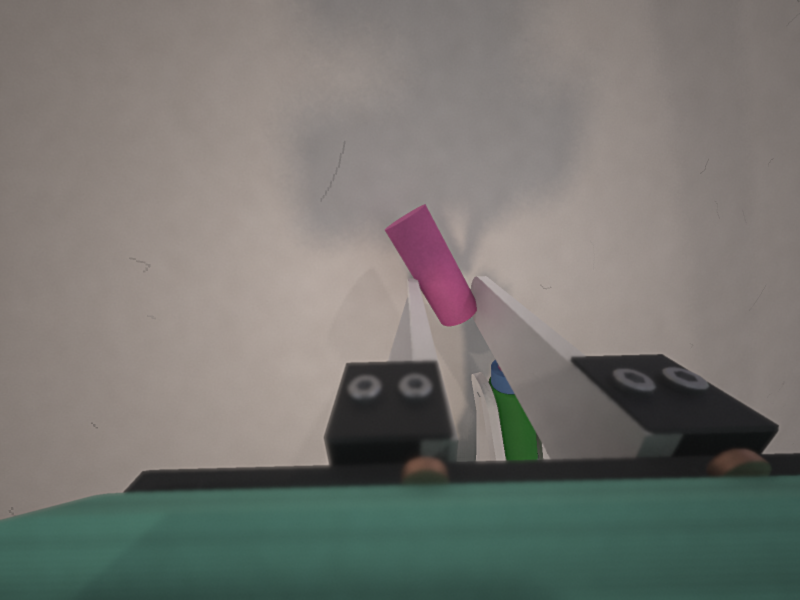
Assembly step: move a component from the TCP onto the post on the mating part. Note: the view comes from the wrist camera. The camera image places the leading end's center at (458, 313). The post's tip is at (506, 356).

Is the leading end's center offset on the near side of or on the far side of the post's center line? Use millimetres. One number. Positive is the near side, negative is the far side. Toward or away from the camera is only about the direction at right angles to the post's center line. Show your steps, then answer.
Leading end at (458, 313), post at (506, 356)
Gap along the axis ≈ 13.4 mm
Pushed straight on, it lands at (463, 339)
Its miss has a component of 20.7 px to the far side
Scale that way ≈ 1.37 px/mm
Offset = 20.7 / 1.37 = 15.1 mm
Answer: -15.1
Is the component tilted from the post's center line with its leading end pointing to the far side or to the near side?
Far side
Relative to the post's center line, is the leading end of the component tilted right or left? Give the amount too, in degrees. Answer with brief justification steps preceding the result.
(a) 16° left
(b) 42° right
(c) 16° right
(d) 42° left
Leading end at (458, 313)
30 mm back along its center line: (426, 255)
If it were straight, that would be at (446, 246)
The difference has a component of 21.2 px left
At about 2.53 px/mm, that's 21.2 / 2.53 = 8.4 mm
Its tail end leans asin(8.4 / 30) = 16° that way, so its leading end points right
Answer: c
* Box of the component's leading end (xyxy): [440, 300, 478, 326]
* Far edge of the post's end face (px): (505, 353)
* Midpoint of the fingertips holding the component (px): (443, 292)
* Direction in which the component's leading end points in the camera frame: [0.51, 0.79, 0.33]
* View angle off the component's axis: 62°
